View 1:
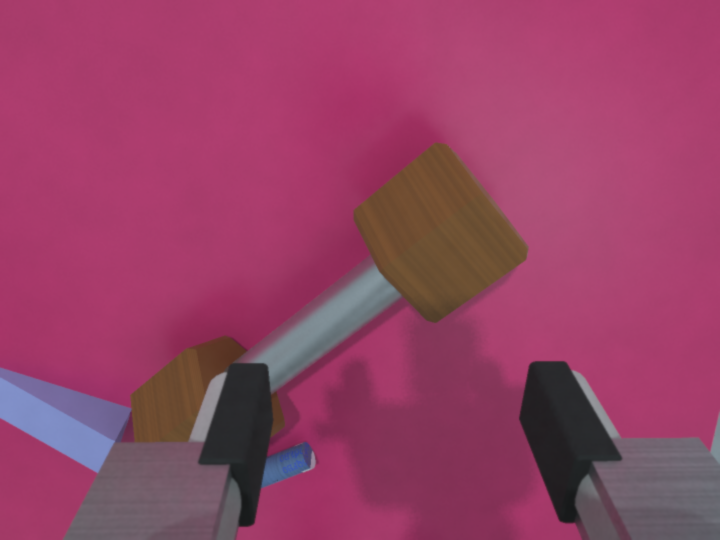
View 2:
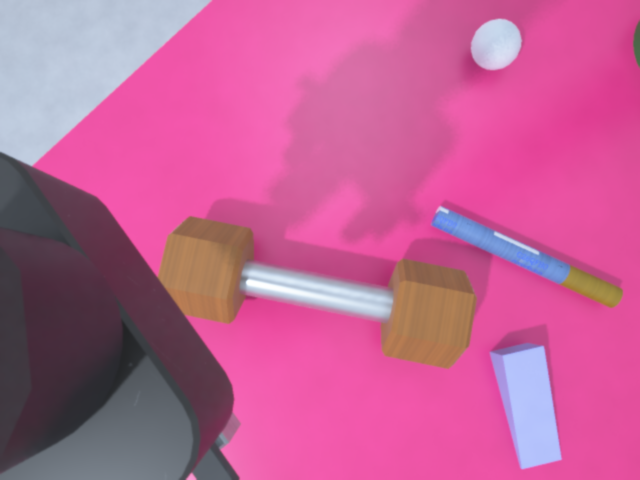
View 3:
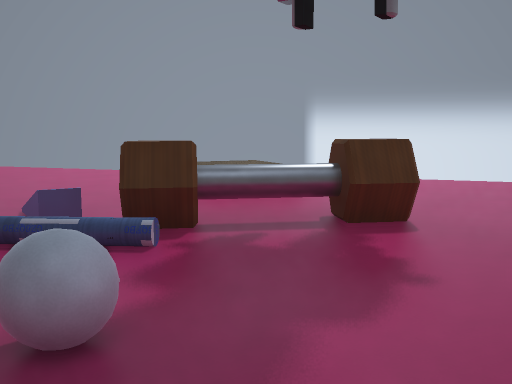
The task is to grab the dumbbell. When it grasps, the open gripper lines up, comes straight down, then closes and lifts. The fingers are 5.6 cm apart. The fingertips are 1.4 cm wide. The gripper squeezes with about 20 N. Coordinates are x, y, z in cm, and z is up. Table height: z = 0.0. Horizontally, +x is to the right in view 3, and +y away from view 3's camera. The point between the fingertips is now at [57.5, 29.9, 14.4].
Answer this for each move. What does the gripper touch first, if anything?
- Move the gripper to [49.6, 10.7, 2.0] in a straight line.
Nothing
